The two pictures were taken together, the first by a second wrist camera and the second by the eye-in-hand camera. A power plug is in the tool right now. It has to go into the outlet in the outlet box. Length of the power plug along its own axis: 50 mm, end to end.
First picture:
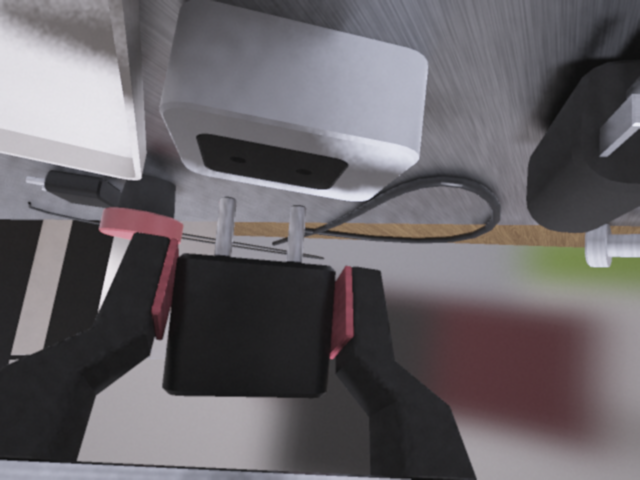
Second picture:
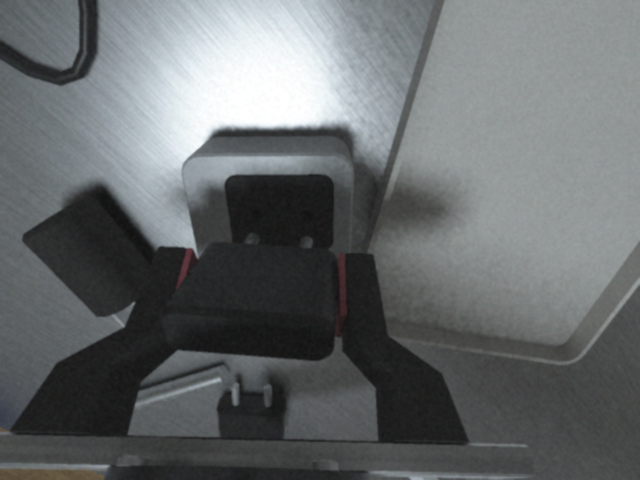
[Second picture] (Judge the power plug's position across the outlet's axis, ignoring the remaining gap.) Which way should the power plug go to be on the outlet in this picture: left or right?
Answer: left
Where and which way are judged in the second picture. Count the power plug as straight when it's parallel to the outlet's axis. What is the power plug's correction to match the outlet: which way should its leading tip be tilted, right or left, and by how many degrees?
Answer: Left, 4 degrees
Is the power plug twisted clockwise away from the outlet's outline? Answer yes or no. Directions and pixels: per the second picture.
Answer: Yes
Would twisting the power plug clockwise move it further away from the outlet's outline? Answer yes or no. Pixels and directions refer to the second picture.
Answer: Yes
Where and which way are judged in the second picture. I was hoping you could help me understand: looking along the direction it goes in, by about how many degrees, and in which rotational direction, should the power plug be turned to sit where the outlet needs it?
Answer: 3° counterclockwise
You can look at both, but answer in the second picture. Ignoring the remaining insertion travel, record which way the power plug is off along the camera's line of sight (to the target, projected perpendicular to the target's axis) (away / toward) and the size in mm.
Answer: Away, 3.8 mm
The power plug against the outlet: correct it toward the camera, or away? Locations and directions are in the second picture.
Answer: toward the camera
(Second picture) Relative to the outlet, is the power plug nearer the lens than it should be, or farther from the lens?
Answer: Farther
